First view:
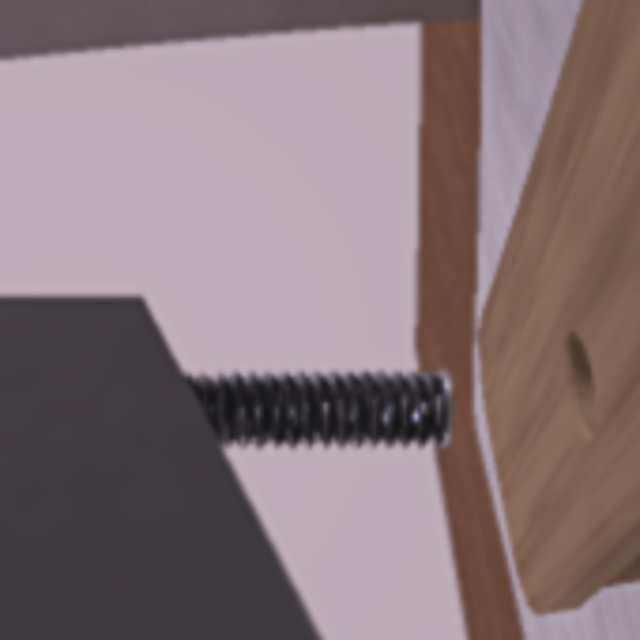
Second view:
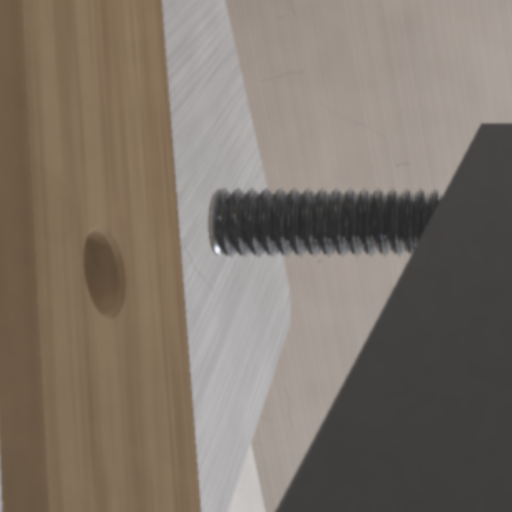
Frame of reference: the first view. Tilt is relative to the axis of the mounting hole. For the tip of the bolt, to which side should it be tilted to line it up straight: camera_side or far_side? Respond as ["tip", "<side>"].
["tip", "camera_side"]
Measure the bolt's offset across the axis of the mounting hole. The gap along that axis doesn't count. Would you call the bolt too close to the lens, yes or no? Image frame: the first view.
No
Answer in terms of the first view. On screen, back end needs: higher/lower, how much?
Lower, 8°
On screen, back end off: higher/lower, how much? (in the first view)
Higher, 8°
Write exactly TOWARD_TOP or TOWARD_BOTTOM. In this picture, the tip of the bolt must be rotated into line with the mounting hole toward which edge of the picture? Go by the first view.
TOWARD_TOP
